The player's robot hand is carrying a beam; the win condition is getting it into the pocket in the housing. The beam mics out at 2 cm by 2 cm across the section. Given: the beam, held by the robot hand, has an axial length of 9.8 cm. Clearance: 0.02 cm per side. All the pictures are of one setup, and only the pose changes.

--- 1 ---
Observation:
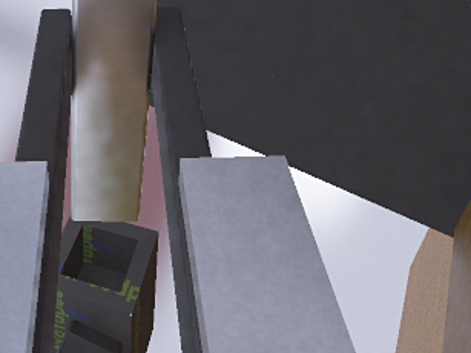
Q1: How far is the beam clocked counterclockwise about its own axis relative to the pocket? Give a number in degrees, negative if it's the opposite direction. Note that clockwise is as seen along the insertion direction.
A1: +19.5
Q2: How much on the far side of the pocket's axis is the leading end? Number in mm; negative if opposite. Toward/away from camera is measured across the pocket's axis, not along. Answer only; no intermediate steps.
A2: -0.6
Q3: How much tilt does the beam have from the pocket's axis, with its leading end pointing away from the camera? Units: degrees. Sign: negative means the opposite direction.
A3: +0.3

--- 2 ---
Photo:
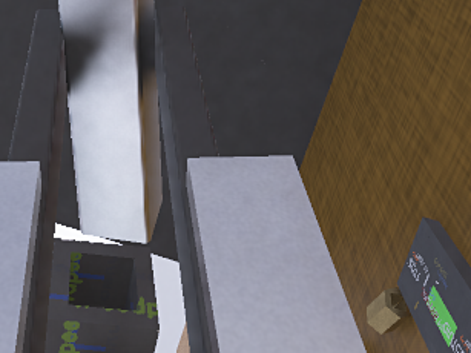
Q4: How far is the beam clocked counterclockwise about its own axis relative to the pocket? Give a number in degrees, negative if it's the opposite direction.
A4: -16.6
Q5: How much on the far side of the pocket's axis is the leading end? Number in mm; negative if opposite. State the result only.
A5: +1.1
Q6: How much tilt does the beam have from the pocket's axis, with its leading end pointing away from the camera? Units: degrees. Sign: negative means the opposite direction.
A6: +2.1

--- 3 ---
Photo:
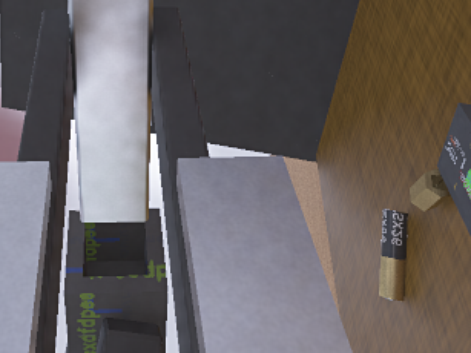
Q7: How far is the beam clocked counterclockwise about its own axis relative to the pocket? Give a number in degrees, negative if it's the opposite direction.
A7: 0.0
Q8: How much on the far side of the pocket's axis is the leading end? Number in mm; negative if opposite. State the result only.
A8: 0.0
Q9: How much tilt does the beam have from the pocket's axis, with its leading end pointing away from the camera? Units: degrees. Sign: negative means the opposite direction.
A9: 0.0

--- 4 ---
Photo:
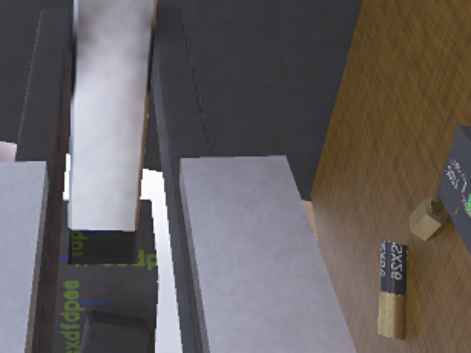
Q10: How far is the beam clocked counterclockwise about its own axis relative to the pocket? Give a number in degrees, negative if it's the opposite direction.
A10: 0.0
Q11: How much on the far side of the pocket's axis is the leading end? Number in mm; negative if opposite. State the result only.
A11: +1.9
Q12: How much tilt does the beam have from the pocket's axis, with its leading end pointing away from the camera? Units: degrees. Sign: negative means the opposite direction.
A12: 0.0

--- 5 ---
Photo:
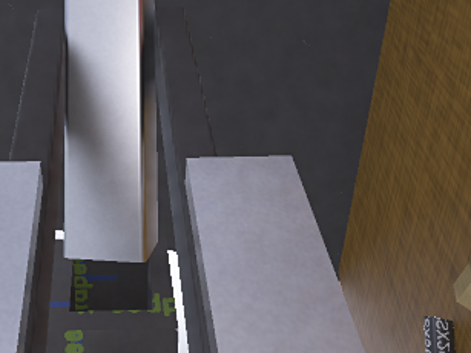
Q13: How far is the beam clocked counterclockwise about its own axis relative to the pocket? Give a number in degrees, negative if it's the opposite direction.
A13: -13.6
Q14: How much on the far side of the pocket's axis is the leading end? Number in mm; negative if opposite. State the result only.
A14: -2.2
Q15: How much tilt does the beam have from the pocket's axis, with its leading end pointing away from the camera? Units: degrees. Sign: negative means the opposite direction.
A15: -24.5

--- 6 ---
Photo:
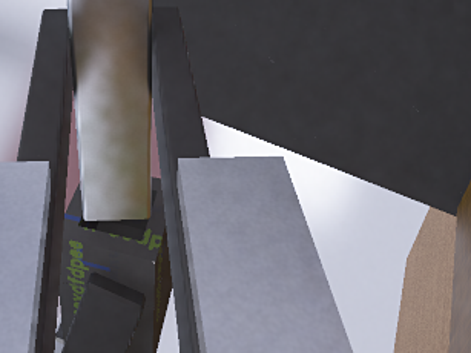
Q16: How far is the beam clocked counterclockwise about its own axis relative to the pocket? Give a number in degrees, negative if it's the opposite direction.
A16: +18.0
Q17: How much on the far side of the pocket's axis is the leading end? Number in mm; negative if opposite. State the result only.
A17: -2.5
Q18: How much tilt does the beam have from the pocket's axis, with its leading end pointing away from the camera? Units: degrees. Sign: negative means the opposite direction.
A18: +1.3

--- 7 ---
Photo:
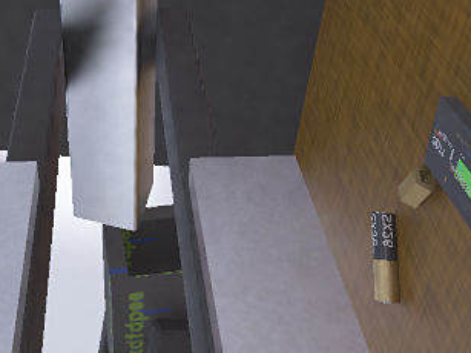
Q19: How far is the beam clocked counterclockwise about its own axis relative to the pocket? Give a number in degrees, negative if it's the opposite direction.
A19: -23.5
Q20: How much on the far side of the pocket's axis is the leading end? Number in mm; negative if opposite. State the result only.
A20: +2.7
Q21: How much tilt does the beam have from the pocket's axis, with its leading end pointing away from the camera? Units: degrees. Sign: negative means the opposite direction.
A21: +2.0

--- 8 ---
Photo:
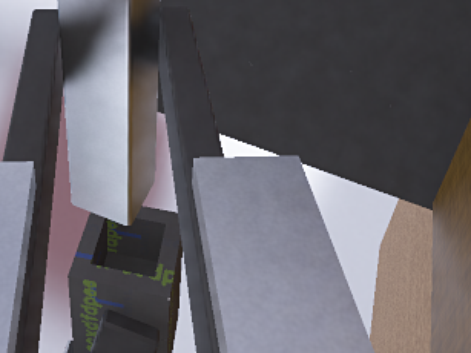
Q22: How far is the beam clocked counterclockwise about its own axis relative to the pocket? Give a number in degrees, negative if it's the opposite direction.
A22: -11.5
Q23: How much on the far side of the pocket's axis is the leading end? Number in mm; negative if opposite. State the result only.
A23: +2.0
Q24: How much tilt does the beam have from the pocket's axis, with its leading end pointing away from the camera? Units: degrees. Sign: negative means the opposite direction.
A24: +2.2
